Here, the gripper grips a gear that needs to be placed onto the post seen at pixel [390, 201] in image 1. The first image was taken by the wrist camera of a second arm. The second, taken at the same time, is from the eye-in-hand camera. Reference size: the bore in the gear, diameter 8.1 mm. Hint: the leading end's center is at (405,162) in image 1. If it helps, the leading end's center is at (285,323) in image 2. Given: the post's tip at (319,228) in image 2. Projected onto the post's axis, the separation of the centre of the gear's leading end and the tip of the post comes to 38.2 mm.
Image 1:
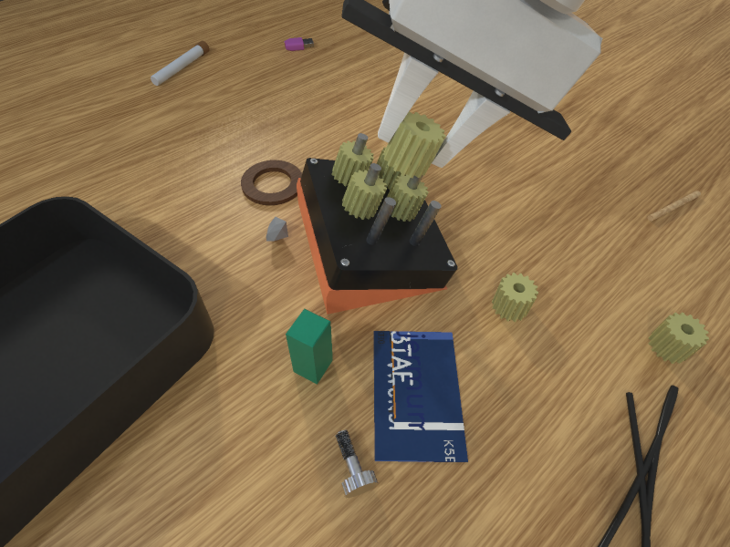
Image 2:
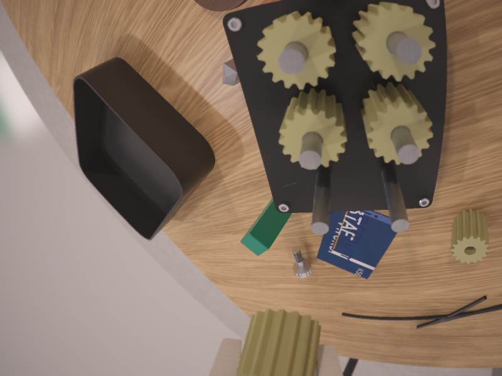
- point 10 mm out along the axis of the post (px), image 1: (396,189)
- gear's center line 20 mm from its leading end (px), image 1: (420,132)
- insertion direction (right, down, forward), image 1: [-0.32, 0.63, 0.71]
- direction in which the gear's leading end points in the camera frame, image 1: [-0.33, 0.62, 0.71]
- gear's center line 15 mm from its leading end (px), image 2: (278,361)
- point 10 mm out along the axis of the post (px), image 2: (317,247)
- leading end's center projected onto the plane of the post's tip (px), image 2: (300,245)
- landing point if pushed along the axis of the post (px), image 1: (381,212)
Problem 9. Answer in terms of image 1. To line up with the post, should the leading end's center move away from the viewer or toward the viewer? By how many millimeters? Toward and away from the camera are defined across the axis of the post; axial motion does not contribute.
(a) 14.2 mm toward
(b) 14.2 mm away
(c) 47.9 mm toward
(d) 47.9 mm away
b
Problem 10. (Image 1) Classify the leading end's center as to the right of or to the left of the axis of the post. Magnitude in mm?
left, 2.0 mm
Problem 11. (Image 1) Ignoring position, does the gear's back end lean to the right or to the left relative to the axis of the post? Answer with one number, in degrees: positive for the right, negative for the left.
1
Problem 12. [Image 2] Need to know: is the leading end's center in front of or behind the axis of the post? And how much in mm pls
behind, 12.3 mm
